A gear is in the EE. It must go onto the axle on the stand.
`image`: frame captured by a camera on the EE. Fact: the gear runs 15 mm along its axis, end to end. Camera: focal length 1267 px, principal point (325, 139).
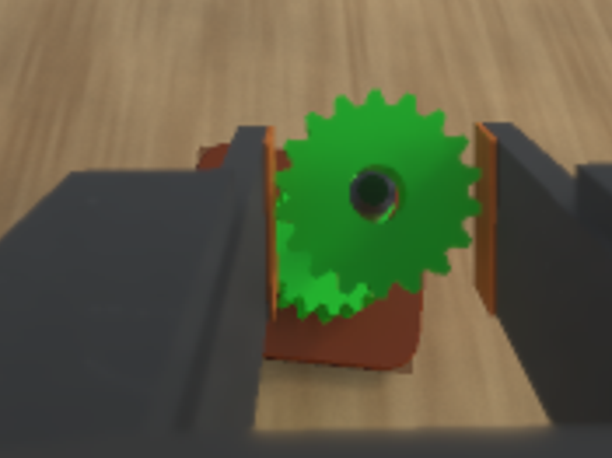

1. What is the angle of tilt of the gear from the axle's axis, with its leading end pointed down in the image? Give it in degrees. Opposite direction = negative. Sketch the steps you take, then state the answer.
Leading end at (372, 198)
10 mm back along its center line: (375, 195)
If it were straight, that would be at (384, 183)
The difference has a component of 11.3 px down in the image
At about 7.67 px/mm, that's 11.3 / 7.67 = 1.5 mm
Its back end leans asin(1.5 / 10) = 9° that way, so its leading end points up in the image
Final answer: -9

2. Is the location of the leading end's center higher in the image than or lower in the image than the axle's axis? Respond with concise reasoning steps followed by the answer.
Leading end at (372, 198), axle at (373, 190)
Gap along the axis ≈ 7.1 mm
Pushed straight on, it lands at (364, 207)
Its miss has a component of 17.4 px down in the image
Scale that way ≈ 6.95 px/mm
Offset = 17.4 / 6.95 = 2.5 mm
Final answer: Lower

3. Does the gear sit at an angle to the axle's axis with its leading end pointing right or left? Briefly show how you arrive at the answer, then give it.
Leading end at (372, 198)
10 mm back along its center line: (375, 195)
If it were straight, that would be at (384, 183)
The difference has a component of 8.2 px left
At about 7.72 px/mm, that's 8.2 / 7.72 = 1.1 mm
Its back end leans asin(1.1 / 10) = 6° that way, so its leading end points right
Final answer: Right
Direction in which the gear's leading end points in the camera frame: [-0.01, 0.08, 1.00]
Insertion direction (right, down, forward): [-0.12, 0.23, 0.97]
